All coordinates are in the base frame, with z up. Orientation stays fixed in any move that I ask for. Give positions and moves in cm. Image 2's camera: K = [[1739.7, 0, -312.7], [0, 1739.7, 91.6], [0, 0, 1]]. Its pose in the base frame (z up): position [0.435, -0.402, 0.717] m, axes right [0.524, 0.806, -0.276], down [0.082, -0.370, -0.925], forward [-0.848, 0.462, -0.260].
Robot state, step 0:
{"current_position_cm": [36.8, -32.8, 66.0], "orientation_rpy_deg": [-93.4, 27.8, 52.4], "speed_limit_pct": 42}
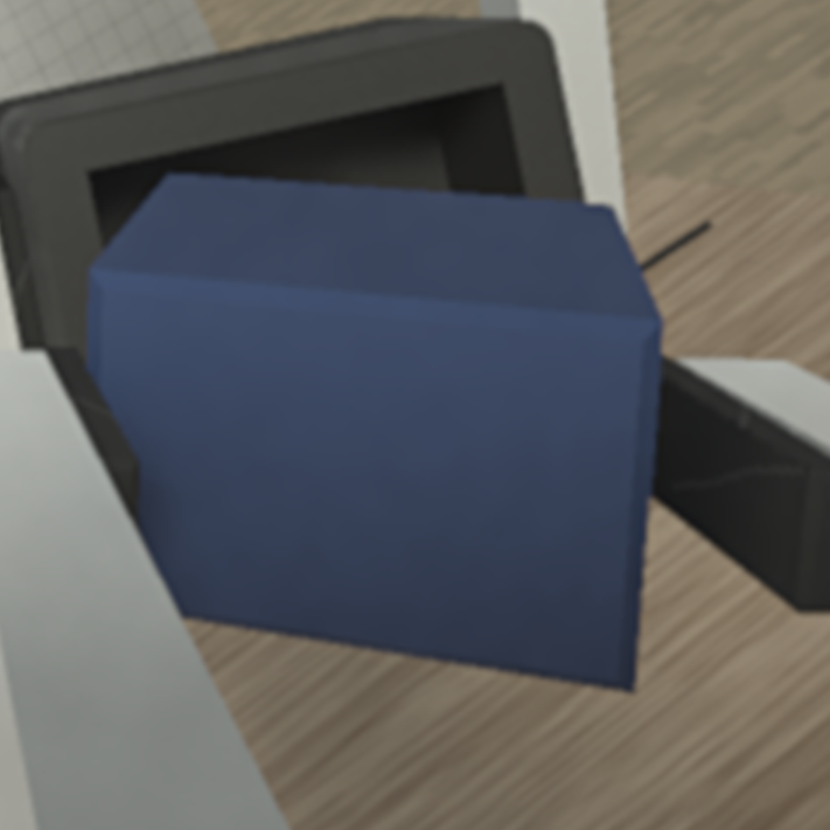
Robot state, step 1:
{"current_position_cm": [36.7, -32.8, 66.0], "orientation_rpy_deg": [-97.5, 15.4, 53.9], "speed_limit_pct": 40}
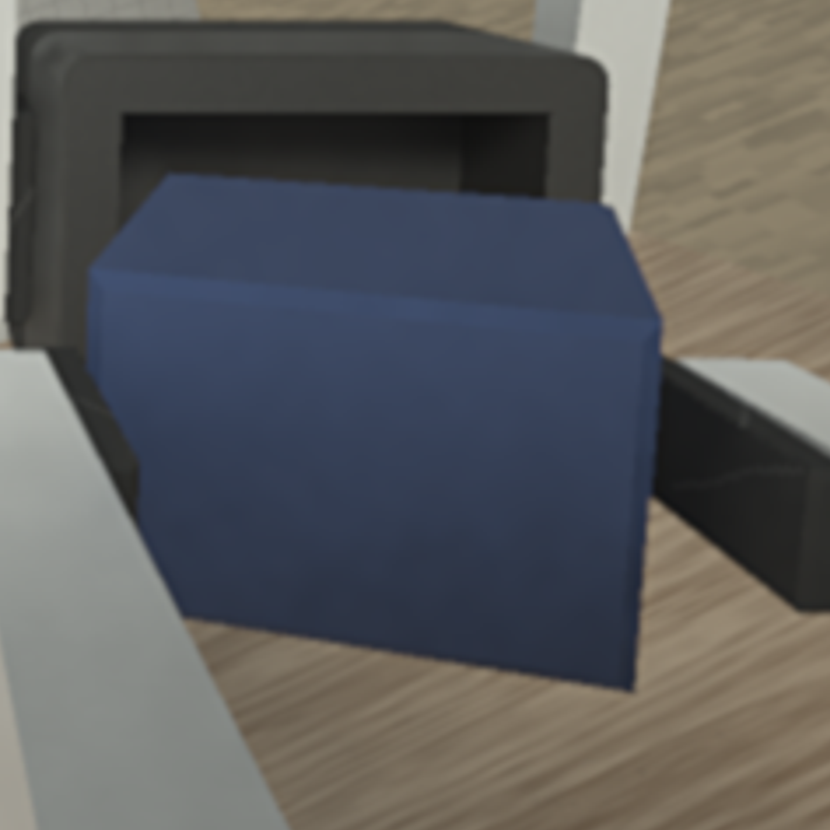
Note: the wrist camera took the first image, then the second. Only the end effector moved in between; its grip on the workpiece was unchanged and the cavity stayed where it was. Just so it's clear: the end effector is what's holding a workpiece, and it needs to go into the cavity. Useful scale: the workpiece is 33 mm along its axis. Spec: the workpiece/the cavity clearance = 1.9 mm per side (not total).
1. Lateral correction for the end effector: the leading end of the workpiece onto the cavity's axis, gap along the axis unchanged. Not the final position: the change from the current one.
[0.0, 0.1, 0.2]

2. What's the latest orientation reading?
[-97.5, 15.4, 53.9]
